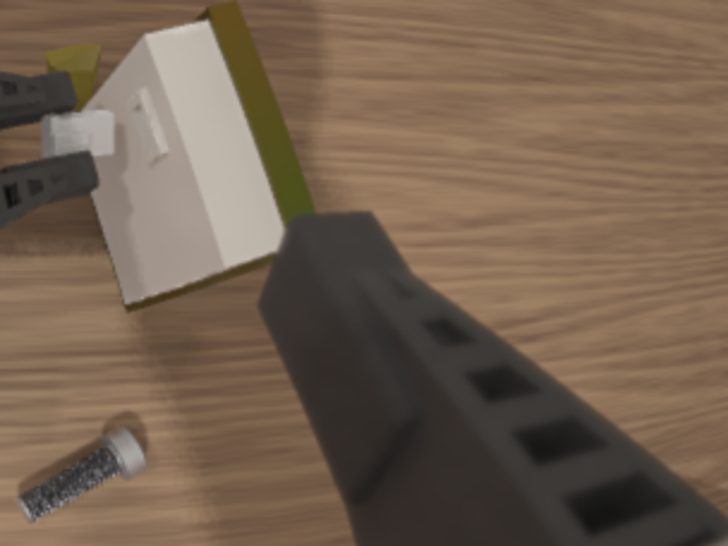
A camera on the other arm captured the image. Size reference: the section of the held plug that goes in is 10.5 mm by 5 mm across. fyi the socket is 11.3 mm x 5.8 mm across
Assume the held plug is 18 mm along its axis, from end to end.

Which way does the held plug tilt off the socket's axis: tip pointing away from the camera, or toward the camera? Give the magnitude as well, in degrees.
away, 8°
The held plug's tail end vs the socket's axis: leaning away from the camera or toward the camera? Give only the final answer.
toward
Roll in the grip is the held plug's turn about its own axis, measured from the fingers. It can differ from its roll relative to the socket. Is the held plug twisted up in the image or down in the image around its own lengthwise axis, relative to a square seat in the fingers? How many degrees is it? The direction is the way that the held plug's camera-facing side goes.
Hard to tell from this view: probably between 13° down and 41° down. I'd look again from closer, or from another side.
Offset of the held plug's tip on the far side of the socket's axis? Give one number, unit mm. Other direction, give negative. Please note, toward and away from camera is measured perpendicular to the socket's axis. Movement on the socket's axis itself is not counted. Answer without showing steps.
10
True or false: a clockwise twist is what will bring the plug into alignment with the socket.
False
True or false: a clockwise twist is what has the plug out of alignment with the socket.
True
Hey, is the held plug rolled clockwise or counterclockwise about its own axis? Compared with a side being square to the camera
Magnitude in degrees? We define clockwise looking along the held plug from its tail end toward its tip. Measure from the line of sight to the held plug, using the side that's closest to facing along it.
Can't tell exactly from this view: somewhere between 35° clockwise and 8° clockwise. A closer look or another angle would help.
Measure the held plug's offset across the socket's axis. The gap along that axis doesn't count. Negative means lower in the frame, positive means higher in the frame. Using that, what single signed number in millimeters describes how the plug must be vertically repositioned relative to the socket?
-1 mm
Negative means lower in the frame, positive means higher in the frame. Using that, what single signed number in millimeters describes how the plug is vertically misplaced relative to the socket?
+1 mm
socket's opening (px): (142, 128)
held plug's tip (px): (109, 131)
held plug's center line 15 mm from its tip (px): (58, 137)
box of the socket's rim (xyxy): [131, 103, 154, 152]
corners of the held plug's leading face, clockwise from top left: (105, 109), (114, 113), (114, 153), (104, 149)
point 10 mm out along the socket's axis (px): (106, 137)
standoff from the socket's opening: 5 mm
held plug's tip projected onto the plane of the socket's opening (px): (126, 127)
